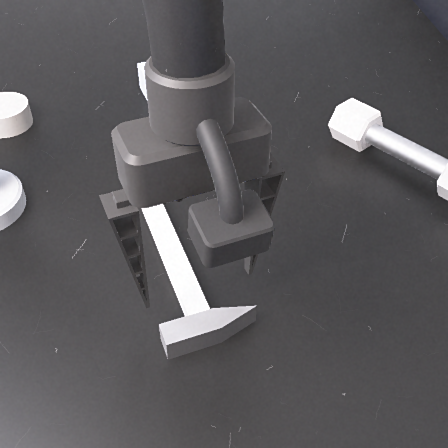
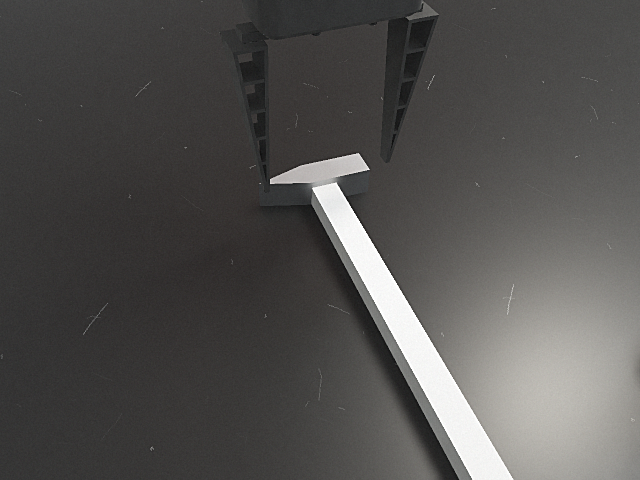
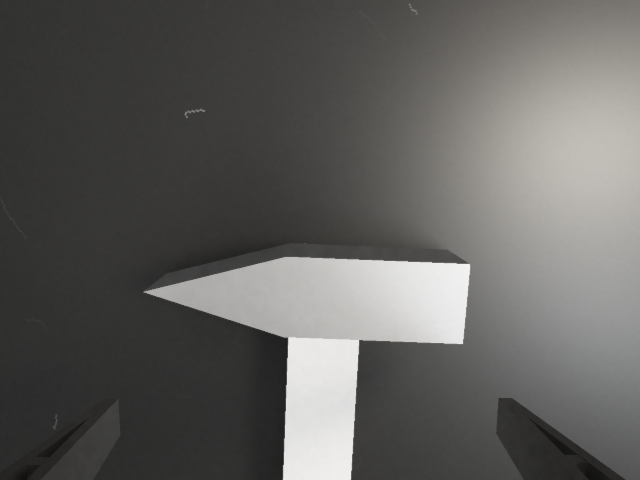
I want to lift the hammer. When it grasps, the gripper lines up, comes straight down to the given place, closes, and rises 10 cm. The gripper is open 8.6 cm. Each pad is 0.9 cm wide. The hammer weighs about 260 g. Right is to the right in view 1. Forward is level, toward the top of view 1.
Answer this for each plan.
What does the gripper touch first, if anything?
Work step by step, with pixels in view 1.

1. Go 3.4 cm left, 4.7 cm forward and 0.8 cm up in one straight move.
Path of the gripper's tip: (198, 286) to (161, 238)
Height above the table: 3.7 cm to 4.5 cm
Nothing is in the way.
Answer: Nothing
